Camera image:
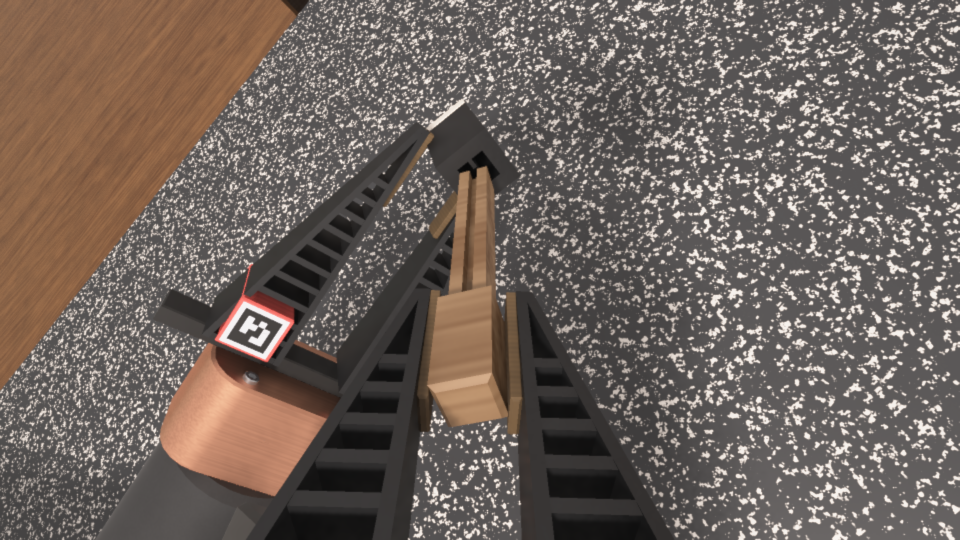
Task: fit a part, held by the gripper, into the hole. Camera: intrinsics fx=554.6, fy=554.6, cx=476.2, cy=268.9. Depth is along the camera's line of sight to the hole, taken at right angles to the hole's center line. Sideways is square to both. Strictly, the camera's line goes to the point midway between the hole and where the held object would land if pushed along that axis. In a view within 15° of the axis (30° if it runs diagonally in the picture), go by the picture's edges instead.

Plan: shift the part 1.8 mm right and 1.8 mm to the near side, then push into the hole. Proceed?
Not yet. Swing the part's back end 14° right, pivoting on its tip. Roll it 20° counterclockwise, as seen from its back end. Then make that move, and slide it straight in.
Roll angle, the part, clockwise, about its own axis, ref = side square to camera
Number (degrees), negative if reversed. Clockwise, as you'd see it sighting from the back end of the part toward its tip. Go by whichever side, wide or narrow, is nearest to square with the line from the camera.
-18
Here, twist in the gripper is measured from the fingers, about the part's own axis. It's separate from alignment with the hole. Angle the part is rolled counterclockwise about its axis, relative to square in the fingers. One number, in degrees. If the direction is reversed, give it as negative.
18
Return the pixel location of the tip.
(477, 182)
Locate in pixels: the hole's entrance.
(478, 172)
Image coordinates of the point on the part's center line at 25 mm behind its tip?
(475, 230)
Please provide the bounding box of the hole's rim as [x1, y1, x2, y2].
[459, 150, 498, 192]
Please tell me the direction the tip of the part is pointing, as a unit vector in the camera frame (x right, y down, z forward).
[0.02, -0.59, 0.81]
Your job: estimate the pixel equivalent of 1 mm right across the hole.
3.7
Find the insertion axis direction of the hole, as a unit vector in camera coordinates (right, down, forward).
[-0.18, -0.46, 0.87]
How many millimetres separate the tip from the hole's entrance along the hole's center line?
1.3 mm
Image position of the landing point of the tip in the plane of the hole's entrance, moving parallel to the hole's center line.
(476, 180)
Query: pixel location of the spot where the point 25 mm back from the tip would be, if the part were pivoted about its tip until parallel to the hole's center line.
(495, 216)
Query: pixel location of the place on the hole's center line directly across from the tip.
(479, 173)
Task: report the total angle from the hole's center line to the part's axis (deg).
14
